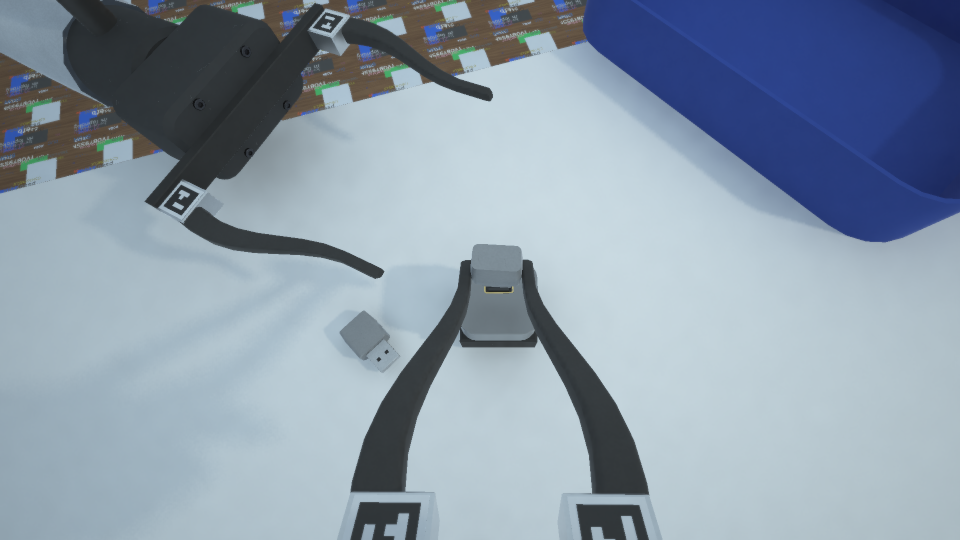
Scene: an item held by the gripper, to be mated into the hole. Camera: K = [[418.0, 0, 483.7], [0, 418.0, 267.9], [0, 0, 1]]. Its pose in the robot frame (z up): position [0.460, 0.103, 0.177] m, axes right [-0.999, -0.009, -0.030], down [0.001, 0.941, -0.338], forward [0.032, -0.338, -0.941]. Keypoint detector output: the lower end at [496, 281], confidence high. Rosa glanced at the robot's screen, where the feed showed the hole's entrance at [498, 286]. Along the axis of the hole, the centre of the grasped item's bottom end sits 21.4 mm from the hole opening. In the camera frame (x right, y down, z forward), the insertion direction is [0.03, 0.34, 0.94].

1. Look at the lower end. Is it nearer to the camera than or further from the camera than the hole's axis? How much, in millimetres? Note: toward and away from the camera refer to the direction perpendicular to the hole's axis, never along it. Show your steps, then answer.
Lower end at [496, 281], hole at [498, 286]
Gap along the axis ≈ 21.4 mm
Pushed straight in, it lands at [496, 296]
Its miss has a component of 9.3 px nearer to the camera
Scale that way ≈ 2.08 px/mm
Offset = 9.3 / 2.08 = 4.5 mm
Answer: Nearer, 4.5 mm
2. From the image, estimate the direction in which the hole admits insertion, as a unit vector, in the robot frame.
[0.00, 0.00, -1.00]
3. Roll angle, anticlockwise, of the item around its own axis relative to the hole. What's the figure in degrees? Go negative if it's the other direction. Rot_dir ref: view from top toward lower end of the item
-4
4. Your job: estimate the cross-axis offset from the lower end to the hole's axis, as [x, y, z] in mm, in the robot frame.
[-1.0, -4.5, 0.0]
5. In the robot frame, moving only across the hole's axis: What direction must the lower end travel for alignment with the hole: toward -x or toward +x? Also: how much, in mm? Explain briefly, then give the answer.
Move to the right ≈ 0.9 mm, along [-1.00, 0.00, 0.00]
Move further from the camera ≈ 4.5 mm, along [0.00, -1.00, 0.00]
x: 0.9 × -1.0 + 4.5 × 0.0 = -0.9 mm
Answer: -x, 0.9 mm
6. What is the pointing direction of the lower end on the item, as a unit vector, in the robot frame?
[0.00, -0.03, -1.00]
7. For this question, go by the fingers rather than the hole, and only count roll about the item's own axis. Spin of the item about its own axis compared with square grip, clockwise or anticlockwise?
Clockwise
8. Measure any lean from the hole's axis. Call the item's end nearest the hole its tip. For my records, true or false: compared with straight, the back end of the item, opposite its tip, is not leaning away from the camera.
True
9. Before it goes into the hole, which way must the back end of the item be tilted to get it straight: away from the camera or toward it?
The back end must be tilted 2° away from the camera.
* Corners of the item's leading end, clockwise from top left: [482, 275], [511, 277], [510, 288], [481, 286]
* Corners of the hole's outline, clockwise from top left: [485, 282], [512, 281], [512, 291], [485, 292]
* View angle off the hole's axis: 17 deg
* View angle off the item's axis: 16 deg
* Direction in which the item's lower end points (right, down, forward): [0.03, 0.31, 0.95]
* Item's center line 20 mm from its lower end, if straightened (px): [496, 265]
